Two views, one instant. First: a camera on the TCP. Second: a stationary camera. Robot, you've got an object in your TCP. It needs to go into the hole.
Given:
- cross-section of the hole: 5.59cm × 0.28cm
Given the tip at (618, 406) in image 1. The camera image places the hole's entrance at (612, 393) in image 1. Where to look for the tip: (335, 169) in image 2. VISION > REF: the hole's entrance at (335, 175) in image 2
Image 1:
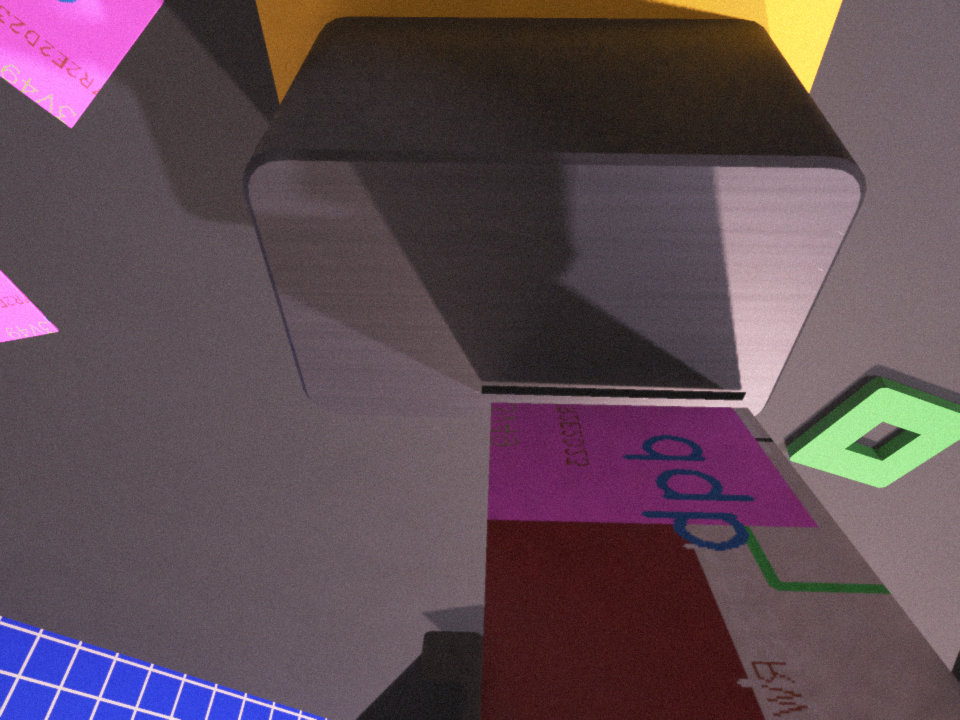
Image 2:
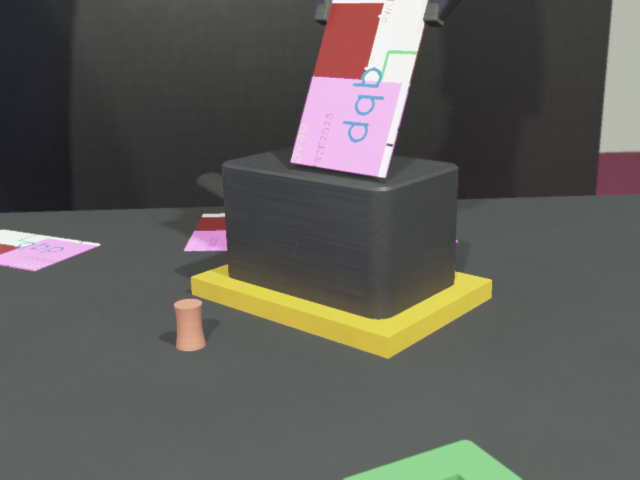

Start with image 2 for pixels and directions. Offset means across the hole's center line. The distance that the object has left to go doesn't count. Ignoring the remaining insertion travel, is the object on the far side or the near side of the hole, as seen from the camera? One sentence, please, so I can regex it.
It is on the near side.
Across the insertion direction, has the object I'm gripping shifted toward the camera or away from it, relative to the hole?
It has shifted toward the camera.
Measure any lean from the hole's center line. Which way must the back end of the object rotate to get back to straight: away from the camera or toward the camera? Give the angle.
Toward the camera, 19°
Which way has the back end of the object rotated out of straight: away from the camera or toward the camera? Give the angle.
Away from the camera, 19°
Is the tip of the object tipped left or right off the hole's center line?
Left
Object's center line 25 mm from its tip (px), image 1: (641, 469)
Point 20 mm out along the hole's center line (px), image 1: (622, 471)
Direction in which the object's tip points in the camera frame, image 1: [0.03, -0.38, 0.92]
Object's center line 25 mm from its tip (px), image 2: (349, 115)
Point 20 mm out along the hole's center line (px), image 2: (334, 130)
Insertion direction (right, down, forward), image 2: [0.02, 0.96, 0.29]
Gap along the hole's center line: 2.8 mm
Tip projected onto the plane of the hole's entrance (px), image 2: (335, 176)
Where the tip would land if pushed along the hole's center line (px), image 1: (617, 396)
